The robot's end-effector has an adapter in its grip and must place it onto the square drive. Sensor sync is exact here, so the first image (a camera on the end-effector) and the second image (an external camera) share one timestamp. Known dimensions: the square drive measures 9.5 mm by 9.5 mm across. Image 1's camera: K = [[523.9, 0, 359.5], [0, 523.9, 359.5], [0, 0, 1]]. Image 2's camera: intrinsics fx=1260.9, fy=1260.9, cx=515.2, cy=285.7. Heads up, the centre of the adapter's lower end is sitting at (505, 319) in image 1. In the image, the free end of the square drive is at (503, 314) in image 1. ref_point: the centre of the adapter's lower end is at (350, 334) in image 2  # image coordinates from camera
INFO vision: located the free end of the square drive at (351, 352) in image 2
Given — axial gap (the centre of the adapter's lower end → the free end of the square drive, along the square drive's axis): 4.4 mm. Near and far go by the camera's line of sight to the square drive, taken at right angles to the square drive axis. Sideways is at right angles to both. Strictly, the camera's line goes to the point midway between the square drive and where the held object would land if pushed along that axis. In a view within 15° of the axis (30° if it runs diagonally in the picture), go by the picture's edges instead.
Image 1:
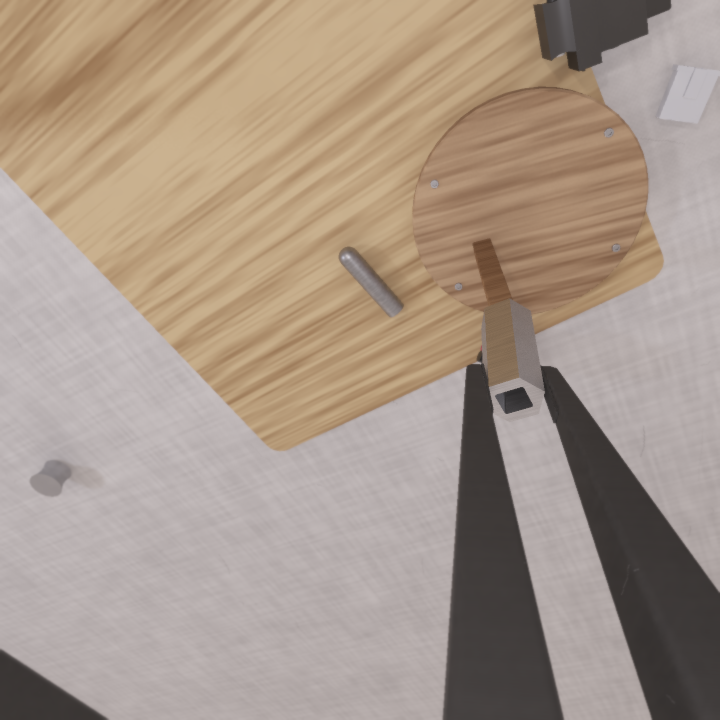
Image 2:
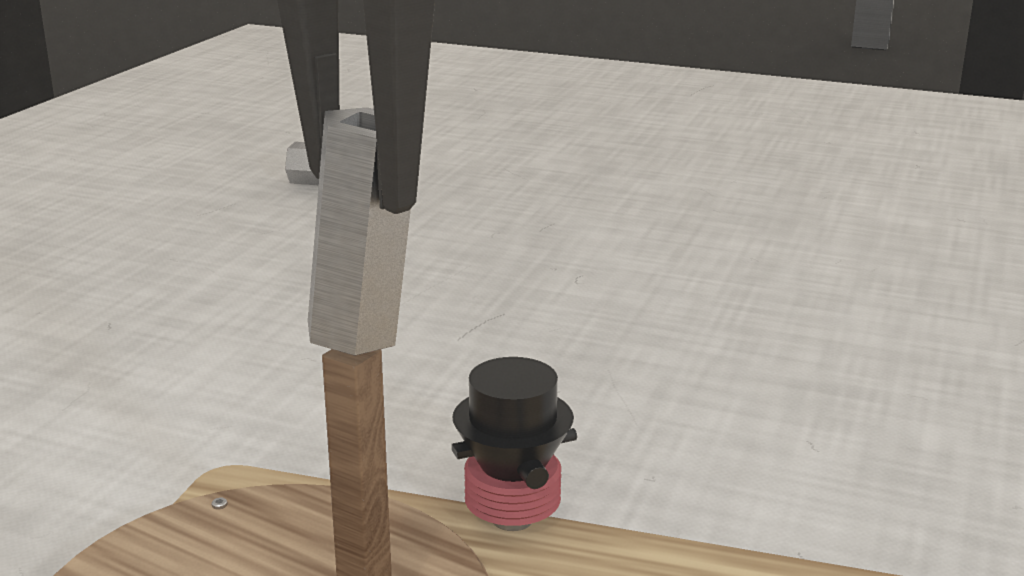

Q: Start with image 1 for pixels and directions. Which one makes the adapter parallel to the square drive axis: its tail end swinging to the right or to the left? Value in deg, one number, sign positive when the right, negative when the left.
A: 6
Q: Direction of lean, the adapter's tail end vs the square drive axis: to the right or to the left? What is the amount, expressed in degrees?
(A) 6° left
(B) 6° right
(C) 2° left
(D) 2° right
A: A
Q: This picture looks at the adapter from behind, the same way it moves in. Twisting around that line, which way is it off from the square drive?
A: Counterclockwise.
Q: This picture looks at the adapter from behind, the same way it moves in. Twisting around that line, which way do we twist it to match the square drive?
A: Clockwise.
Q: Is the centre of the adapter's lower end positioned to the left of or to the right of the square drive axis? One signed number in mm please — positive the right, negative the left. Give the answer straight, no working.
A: 0.0
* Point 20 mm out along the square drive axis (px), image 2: (347, 267)
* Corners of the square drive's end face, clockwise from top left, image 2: (320, 355), (348, 338), (383, 349), (355, 366)
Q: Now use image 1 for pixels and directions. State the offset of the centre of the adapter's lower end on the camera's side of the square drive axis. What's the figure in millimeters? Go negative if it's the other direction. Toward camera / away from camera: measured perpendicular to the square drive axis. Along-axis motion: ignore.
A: 0.0
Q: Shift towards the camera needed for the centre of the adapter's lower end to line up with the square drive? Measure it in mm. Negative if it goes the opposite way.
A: 0.0
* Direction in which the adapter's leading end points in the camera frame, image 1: [0.15, -0.63, 0.76]
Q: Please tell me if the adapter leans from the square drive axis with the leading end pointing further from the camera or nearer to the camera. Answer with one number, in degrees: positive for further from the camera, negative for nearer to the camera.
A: -4
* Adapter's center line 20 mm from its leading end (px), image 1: (508, 350)
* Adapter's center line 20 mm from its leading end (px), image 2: (359, 247)
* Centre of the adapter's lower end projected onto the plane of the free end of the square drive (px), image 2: (351, 352)
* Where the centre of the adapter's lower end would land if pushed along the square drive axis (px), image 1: (503, 314)
